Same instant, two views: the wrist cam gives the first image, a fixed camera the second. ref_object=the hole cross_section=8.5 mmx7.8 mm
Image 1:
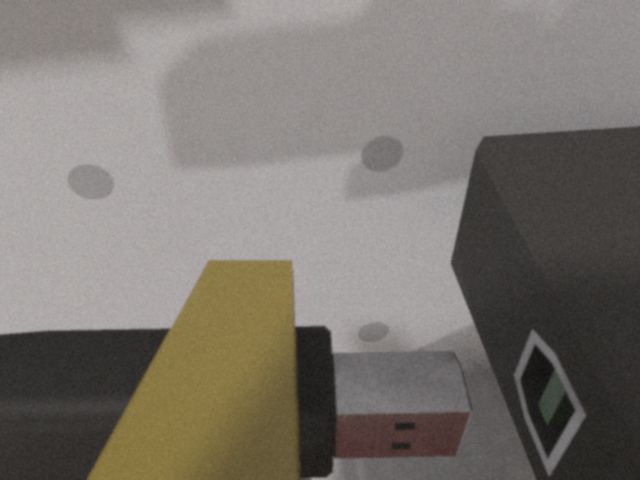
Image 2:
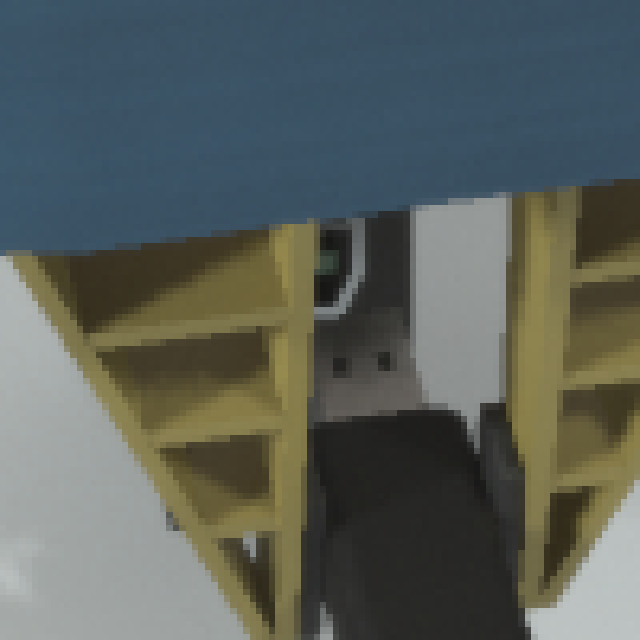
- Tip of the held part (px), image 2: (347, 345)

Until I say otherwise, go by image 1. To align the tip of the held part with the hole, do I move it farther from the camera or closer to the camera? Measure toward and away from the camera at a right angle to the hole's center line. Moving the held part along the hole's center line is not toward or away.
Closer

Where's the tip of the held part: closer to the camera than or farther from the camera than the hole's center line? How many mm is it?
Farther, 3.1 mm

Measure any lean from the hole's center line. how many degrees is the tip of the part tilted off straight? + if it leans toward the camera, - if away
+3°

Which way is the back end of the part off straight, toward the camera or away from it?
Away from the camera, by 3°.
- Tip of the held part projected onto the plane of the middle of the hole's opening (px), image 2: (328, 288)
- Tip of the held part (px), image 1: (457, 399)

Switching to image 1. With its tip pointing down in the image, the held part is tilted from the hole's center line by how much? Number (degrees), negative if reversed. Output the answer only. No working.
5

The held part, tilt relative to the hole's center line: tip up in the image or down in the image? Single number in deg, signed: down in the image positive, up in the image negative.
5
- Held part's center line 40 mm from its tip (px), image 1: (34, 407)
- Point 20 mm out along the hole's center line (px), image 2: (351, 438)

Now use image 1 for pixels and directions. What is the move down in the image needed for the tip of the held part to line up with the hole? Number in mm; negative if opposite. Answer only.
0.6

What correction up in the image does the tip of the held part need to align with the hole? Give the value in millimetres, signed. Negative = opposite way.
-0.6
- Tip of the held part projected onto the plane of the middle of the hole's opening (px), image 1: (528, 392)
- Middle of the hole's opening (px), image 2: (298, 272)
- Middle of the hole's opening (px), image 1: (543, 397)
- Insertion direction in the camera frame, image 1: [0.99, -0.08, 0.08]
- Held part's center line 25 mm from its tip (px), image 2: (415, 580)
